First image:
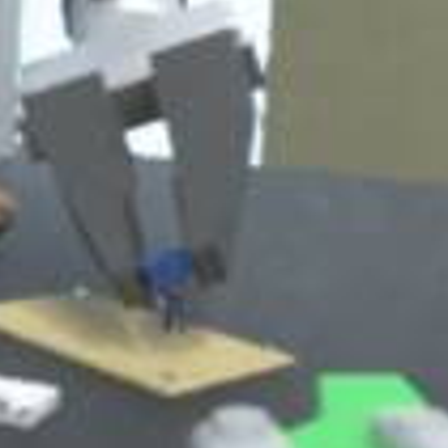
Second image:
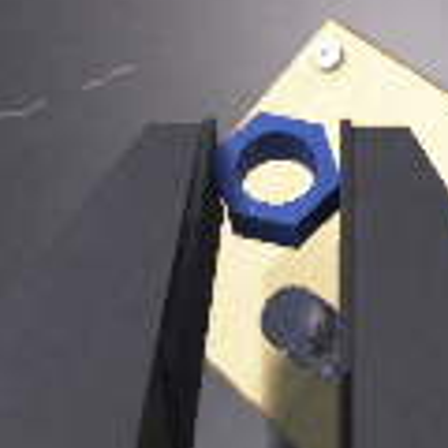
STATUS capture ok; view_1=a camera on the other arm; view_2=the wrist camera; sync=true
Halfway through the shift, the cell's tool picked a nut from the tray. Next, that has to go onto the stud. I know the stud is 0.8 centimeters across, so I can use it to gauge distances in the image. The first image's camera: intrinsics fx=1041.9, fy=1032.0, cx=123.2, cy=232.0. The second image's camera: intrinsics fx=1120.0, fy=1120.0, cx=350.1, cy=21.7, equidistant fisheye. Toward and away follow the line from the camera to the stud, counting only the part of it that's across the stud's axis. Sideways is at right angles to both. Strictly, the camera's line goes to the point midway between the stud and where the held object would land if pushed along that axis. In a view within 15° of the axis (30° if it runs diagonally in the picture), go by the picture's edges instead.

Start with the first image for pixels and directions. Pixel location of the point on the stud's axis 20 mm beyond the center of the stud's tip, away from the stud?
(176, 214)
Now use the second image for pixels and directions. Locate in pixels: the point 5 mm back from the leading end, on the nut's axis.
(277, 174)
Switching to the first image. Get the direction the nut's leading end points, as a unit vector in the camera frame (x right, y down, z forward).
[0.32, 0.93, 0.17]
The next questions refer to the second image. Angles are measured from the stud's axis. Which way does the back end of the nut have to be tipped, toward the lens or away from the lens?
Away from the lens
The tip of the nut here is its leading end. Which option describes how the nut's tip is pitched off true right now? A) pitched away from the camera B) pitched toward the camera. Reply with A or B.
A
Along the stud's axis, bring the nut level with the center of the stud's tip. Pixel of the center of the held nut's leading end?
(293, 207)
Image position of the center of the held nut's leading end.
(279, 194)
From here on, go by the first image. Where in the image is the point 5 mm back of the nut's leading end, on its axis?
(165, 263)
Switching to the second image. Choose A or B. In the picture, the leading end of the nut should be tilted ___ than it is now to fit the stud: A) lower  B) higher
B
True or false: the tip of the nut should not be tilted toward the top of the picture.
False
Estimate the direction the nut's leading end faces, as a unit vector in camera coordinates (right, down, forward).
[0.00, 0.58, 0.82]
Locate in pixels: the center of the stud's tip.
(289, 316)
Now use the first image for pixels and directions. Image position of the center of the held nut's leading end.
(171, 280)
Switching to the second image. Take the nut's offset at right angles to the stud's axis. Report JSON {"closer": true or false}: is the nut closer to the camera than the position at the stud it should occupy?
{"closer": false}
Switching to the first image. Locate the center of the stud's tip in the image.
(173, 283)
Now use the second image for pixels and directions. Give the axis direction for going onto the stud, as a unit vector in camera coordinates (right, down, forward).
[0.36, 0.51, 0.78]
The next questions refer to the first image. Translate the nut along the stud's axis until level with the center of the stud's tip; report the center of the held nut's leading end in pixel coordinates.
(170, 294)
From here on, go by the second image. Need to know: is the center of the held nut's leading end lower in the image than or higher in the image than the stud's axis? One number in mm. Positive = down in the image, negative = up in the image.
-10.0
